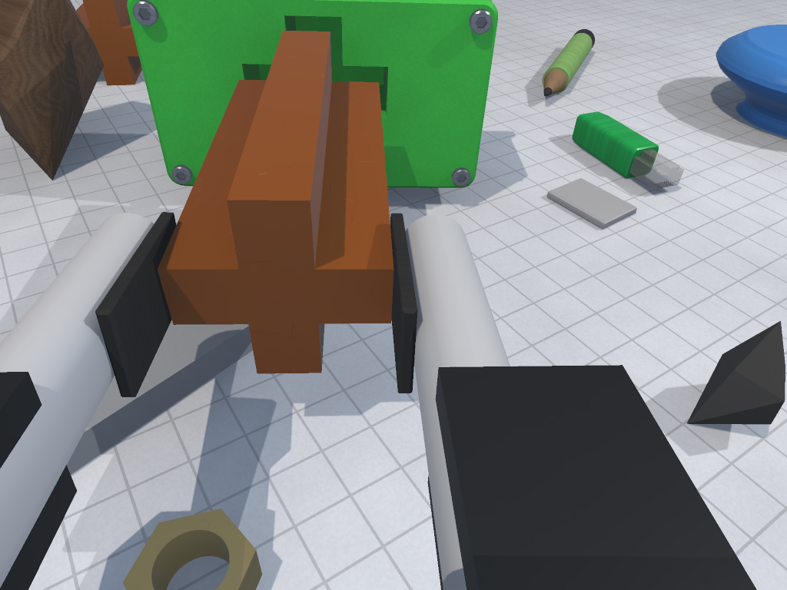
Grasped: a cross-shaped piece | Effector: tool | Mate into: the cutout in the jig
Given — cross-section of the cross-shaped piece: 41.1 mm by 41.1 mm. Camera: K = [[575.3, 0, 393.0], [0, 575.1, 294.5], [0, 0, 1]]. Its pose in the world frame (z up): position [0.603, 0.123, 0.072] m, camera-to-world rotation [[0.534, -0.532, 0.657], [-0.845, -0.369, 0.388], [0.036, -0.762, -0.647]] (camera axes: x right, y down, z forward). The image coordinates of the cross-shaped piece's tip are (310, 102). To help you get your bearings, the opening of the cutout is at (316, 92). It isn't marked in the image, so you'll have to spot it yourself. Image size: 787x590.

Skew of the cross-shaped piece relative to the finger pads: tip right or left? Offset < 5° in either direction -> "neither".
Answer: neither
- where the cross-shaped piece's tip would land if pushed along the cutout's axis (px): (312, 91)
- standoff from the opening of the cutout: 8.8 mm

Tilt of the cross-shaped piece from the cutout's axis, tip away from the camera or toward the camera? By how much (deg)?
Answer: 0°
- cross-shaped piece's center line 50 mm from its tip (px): (297, 185)

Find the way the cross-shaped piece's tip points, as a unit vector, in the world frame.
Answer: [0.82, 0.57, 0.00]

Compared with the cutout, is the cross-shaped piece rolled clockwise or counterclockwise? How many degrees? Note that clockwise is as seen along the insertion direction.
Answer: 0°
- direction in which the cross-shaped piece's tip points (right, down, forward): [-0.05, -0.65, 0.76]

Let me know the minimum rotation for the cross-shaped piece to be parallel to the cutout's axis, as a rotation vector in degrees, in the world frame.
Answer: [0, 0, 0]
